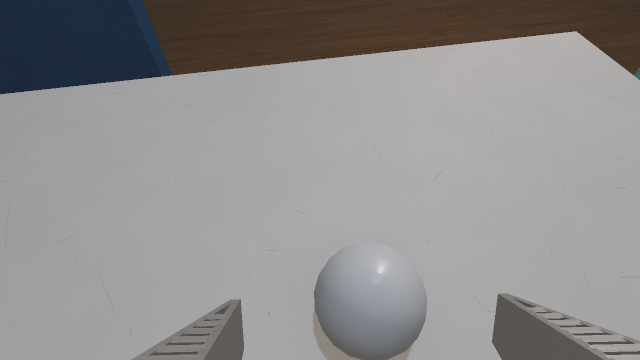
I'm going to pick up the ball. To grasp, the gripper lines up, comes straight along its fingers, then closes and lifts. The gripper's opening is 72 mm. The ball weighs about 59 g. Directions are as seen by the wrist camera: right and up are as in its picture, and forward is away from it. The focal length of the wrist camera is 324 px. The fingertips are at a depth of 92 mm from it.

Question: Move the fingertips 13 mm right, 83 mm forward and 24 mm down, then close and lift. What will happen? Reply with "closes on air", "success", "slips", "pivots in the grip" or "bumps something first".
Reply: success

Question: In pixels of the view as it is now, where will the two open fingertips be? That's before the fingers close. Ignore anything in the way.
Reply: (303, 301) and (436, 298)

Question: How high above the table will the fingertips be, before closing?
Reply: 22 mm
